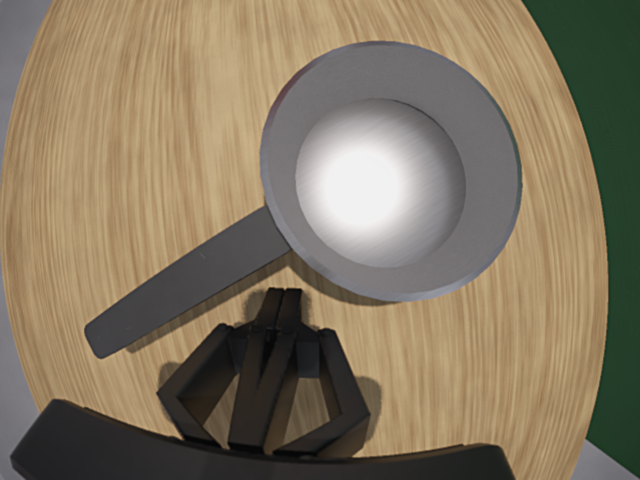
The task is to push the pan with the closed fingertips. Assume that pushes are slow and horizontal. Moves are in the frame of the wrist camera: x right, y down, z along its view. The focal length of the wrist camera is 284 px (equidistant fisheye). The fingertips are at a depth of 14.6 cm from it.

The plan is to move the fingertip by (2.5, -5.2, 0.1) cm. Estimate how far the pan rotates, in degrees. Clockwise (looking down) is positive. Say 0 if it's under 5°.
8
